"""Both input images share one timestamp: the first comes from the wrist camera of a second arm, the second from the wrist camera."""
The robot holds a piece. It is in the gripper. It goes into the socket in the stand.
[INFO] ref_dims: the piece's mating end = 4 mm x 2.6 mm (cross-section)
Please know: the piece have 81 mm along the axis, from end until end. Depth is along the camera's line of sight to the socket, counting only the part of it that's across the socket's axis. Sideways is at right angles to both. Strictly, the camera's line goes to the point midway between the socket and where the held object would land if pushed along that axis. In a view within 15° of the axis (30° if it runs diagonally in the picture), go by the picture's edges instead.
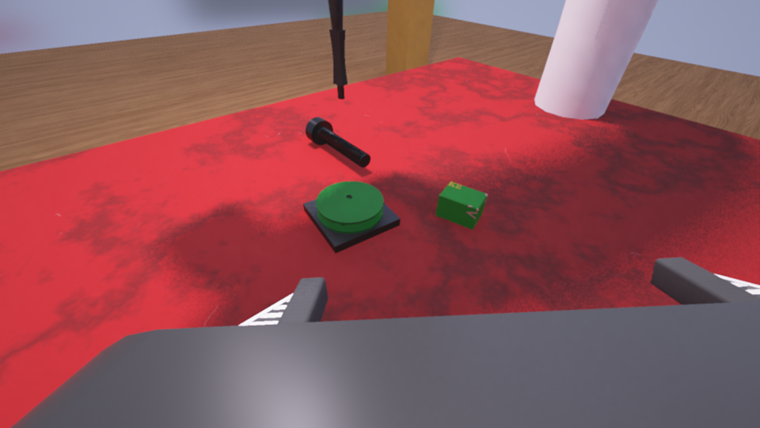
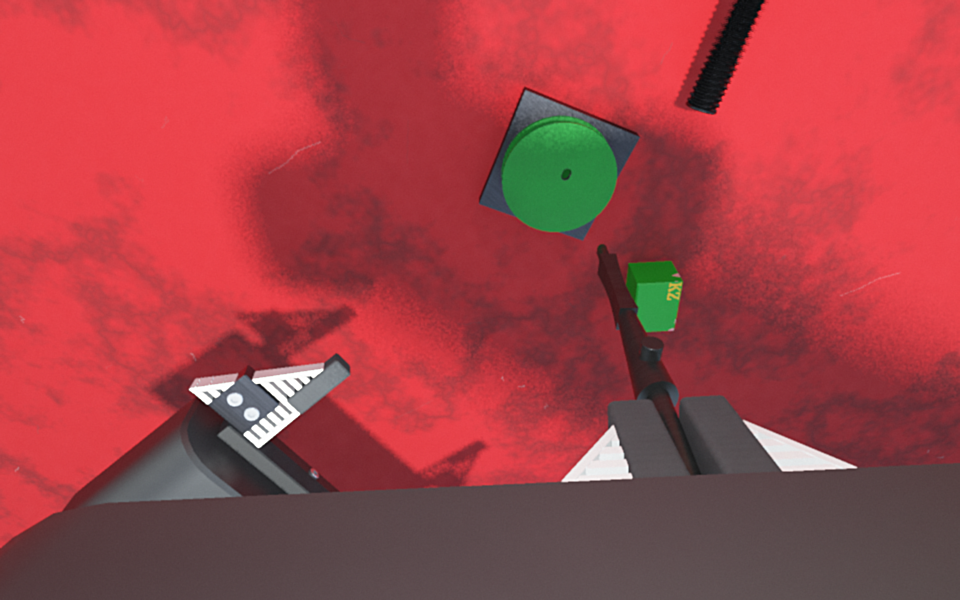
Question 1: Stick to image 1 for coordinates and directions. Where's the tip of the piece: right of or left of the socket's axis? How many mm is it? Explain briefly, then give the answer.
Tip at [341, 98], socket at [349, 196]
Gap along the axis ≈ 63.5 mm
Pushed straight in, it lands at [346, 194]
Its miss has a component of 2.5 px left
Scale that way ≈ 1.52 px/mm
Offset = 2.5 / 1.52 = 1.6 mm
Answer: Left, 1.6 mm
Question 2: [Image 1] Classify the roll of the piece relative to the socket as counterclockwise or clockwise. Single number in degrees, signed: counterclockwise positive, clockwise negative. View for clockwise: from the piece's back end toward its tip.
21
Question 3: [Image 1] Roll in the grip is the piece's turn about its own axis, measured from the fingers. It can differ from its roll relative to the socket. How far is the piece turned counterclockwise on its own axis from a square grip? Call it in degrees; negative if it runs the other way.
-5
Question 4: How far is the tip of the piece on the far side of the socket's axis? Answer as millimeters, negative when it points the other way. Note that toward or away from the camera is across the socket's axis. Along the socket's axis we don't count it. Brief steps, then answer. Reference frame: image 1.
Image 1: tip at [341, 98], socket at [349, 196]
Image 2: tip at [601, 249], socket at [566, 174]
Let g be the gap along the axis, d the offset away from image 1's camera, and s the offset to the right in image 1
s ≈ -1.6 mm
In image 1 it looks 52.5 mm out along the axis: 0.8 g + 0.61 d = 52.5
In image 2 it looks 2.4 mm across the axis (right is positive): 0.94 d + 0.33 s = 2.4
Solving: g = 63.2 mm, d = 3.1 mm
Answer: 3.1
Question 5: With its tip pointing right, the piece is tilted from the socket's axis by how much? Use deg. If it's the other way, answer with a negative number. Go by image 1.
0
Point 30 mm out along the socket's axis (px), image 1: [347, 156]
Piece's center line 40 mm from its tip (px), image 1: [336, 9]
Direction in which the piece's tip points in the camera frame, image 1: [-0.02, 0.76, 0.65]
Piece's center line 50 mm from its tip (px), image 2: [647, 372]
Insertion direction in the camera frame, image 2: [-0.01, -0.58, 0.82]
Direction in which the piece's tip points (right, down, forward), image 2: [-0.01, -0.58, 0.82]
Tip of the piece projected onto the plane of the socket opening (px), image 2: [570, 166]
